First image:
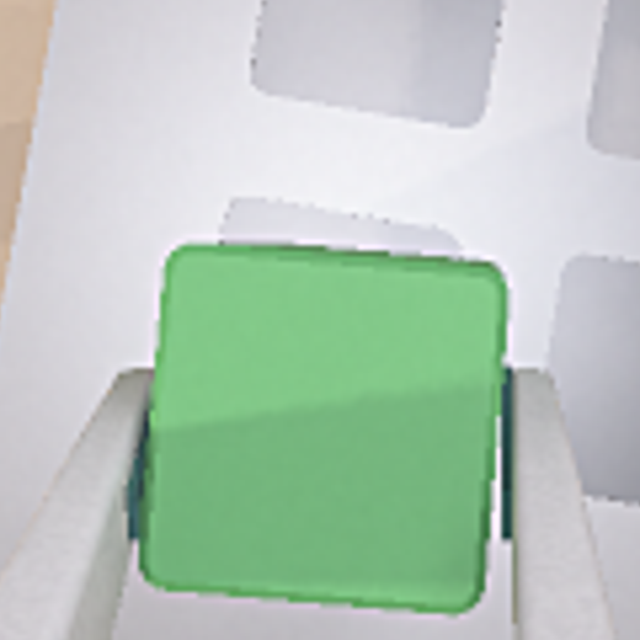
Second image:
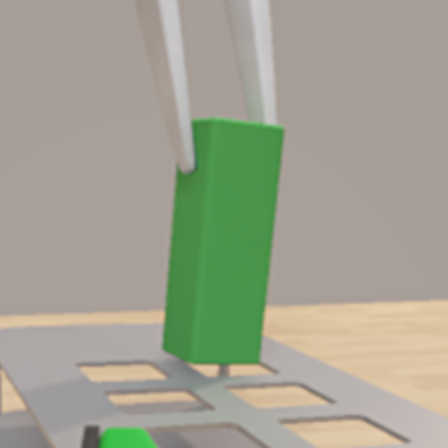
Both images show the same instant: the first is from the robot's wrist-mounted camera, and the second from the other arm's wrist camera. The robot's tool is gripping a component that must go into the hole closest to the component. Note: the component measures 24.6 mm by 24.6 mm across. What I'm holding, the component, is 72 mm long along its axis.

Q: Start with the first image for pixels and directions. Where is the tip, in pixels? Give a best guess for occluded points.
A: (378, 370)

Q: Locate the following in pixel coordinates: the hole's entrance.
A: (326, 330)

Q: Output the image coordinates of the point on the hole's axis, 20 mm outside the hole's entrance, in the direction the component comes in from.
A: (321, 337)

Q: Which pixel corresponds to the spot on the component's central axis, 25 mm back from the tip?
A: (363, 386)

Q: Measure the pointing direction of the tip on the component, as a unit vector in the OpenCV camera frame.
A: [0.00, 0.03, 1.00]

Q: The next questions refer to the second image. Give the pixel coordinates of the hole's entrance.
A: (230, 365)

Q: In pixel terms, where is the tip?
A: (209, 357)

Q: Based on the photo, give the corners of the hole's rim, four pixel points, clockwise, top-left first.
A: (180, 358), (250, 356), (282, 373), (207, 376)

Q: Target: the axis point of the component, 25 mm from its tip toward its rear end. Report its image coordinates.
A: (217, 279)

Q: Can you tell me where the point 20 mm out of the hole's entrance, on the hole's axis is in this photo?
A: (233, 303)

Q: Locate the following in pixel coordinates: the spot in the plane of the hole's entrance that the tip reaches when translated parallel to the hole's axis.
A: (209, 364)

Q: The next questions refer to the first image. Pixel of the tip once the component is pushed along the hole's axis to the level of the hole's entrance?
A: (377, 369)

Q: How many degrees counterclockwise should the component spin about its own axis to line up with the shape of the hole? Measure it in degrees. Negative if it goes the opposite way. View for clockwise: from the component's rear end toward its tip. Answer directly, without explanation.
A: -5

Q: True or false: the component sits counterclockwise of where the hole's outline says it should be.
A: True.

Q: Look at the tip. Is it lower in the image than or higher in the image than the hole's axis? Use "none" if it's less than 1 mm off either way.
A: lower

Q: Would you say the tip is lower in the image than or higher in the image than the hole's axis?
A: lower

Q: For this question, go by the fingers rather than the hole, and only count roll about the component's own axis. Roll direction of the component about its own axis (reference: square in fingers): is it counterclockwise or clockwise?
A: clockwise

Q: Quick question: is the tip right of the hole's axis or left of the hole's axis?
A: right

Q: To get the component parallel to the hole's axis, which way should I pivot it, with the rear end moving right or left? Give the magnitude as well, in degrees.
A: 3° right

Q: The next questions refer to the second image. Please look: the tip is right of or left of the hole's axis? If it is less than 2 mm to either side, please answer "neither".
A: left

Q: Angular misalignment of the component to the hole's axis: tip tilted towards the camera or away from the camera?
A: towards

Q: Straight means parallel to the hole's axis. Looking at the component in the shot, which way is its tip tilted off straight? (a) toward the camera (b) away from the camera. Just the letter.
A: a
